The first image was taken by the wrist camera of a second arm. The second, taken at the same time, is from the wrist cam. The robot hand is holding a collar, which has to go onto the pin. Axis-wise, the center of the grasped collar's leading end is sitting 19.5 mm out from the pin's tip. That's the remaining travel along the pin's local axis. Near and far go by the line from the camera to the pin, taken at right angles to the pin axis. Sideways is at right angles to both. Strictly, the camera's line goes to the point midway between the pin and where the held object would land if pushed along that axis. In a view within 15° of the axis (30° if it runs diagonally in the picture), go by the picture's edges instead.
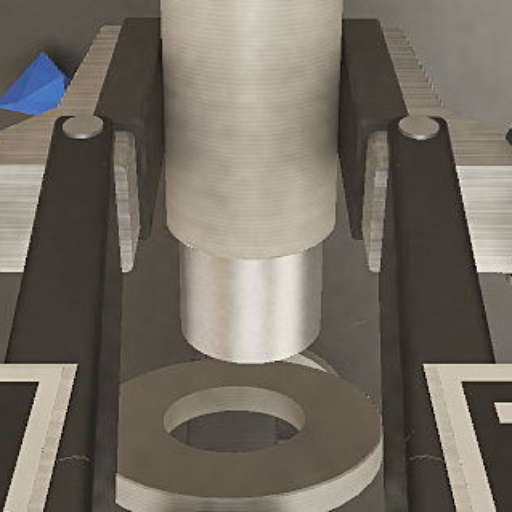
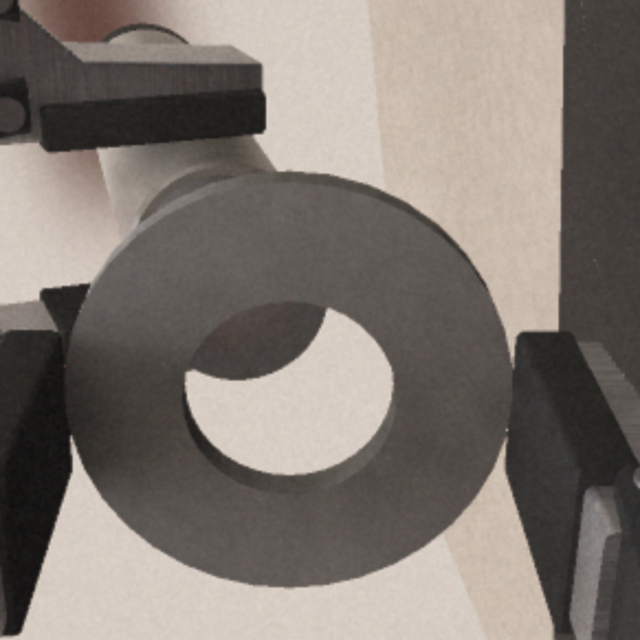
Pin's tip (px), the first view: (250, 321)
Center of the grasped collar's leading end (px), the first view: (234, 417)
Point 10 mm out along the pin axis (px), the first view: (250, 375)
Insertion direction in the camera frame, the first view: [0.01, -0.95, -0.31]
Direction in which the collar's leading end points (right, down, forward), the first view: [0.00, -0.99, -0.11]
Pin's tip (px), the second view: (242, 300)
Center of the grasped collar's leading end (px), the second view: (289, 384)
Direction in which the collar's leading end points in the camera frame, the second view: [-0.02, -0.46, 0.89]
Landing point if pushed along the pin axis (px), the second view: (258, 319)
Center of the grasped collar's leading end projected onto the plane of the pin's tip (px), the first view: (233, 315)
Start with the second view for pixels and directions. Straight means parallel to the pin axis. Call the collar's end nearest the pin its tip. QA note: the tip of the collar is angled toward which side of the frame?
Right
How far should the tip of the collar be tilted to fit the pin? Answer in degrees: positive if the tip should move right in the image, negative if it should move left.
-11°
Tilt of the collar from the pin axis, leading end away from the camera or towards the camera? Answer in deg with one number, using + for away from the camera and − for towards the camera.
5
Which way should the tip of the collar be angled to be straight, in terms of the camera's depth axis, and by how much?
Toward the camera, 5°
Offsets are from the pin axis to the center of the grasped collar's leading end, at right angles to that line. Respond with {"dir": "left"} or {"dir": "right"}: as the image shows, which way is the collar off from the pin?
{"dir": "right"}
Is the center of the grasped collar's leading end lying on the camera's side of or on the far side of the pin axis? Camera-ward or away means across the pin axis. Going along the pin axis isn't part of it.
Far side
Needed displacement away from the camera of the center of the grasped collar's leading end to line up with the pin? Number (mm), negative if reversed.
-3.3
